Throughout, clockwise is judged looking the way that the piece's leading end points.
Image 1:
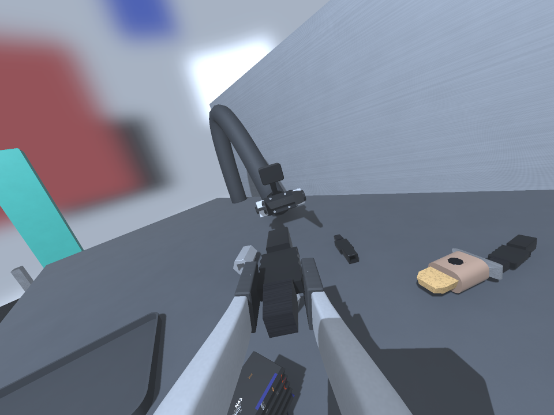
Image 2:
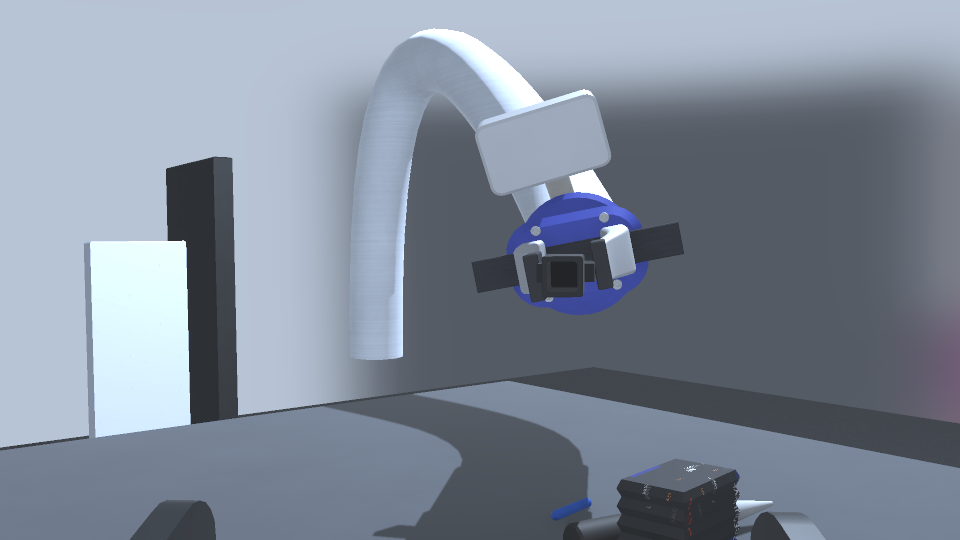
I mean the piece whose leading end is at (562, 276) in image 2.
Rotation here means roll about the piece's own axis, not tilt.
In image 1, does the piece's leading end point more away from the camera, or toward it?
Away
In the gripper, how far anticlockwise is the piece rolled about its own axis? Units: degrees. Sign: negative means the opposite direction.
10
